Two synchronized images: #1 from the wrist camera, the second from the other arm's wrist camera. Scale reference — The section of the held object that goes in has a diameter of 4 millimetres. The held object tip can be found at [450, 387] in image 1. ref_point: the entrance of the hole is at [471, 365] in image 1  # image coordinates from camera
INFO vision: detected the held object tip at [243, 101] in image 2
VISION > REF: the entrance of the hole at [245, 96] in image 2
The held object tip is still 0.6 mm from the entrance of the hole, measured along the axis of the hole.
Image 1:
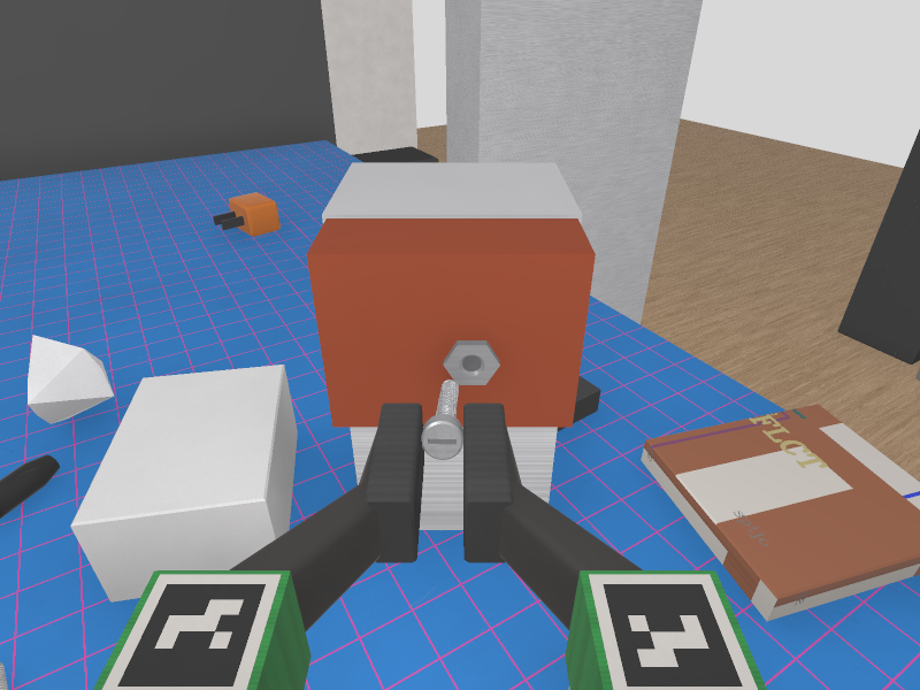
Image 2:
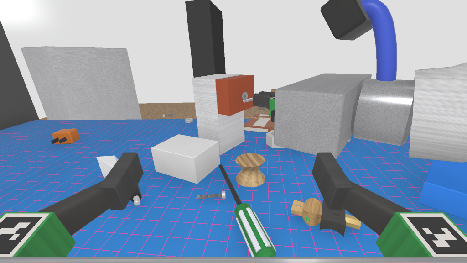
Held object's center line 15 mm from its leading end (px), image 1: [446, 412]
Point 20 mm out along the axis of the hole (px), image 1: [473, 424]
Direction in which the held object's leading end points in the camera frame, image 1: [0.03, -0.27, 0.96]
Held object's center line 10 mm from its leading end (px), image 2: [249, 99]
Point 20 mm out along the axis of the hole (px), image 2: [257, 97]
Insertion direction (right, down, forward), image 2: [-0.78, -0.18, 0.60]
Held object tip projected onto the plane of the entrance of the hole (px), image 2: [243, 101]
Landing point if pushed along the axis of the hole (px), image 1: [450, 385]
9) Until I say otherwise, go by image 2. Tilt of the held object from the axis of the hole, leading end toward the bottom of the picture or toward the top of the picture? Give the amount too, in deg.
16 degrees down
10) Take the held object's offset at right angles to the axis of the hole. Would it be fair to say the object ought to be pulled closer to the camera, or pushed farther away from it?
pushed
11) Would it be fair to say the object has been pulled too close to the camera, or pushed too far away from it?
pulled
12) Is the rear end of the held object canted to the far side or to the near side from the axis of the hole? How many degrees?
6 degrees to the near side
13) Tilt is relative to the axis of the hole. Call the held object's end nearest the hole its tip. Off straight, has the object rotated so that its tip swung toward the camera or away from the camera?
Away from the camera
